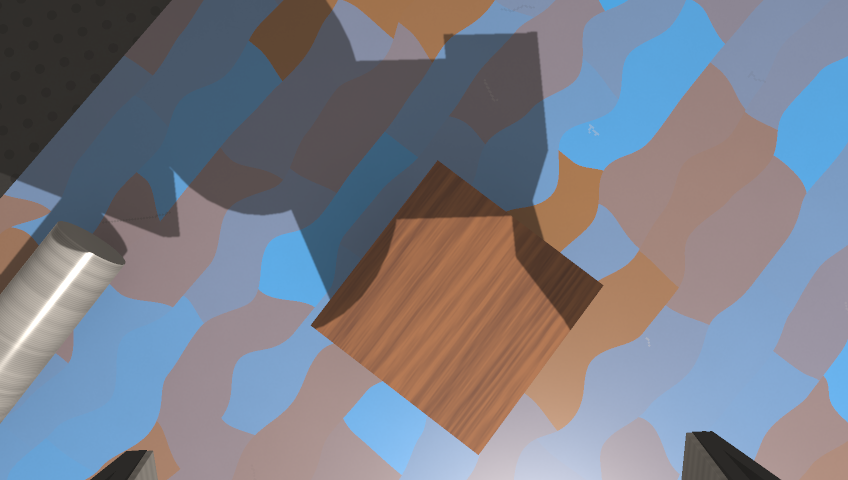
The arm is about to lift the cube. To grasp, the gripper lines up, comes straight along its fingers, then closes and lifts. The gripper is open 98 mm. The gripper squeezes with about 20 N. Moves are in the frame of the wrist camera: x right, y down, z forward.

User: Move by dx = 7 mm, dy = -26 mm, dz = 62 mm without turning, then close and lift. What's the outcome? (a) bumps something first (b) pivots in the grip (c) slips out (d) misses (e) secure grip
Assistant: e
